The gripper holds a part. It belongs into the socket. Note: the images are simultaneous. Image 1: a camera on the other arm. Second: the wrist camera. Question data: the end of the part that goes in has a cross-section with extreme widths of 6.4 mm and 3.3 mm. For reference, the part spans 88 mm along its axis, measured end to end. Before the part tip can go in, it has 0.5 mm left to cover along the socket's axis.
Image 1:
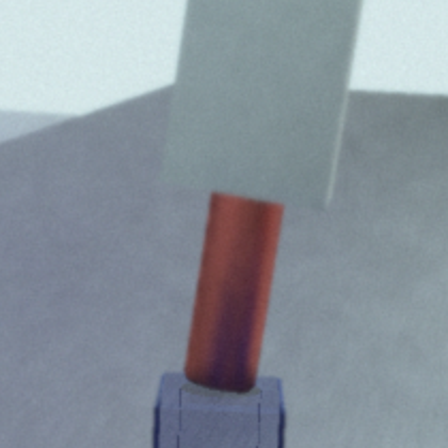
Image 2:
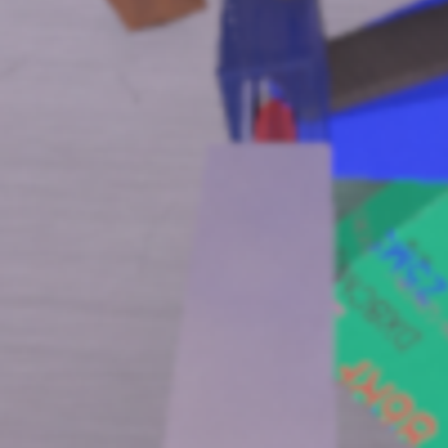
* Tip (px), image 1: [218, 383]
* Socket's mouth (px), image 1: [220, 389]
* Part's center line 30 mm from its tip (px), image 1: [273, 37]
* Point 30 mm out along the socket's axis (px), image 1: [236, 39]
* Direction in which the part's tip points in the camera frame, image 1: [-0.15, 0.99, 0.08]
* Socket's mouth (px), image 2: [274, 126]
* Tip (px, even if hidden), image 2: [275, 132]
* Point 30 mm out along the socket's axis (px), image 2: [269, 356]
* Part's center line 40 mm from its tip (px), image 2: [259, 406]
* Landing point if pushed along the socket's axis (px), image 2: [275, 129]
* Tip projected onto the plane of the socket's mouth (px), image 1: [218, 389]
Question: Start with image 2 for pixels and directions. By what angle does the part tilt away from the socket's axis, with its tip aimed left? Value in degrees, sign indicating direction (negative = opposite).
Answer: -1
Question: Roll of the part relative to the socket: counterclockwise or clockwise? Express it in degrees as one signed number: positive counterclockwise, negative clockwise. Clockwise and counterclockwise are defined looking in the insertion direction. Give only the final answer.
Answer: -10
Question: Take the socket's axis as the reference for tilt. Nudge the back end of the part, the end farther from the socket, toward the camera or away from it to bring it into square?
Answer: Away from it
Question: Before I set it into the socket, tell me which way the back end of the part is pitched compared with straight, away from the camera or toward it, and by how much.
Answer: Toward the camera by 6°
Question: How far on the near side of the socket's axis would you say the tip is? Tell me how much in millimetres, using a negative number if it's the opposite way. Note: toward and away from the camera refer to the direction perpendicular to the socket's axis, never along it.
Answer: -0.2
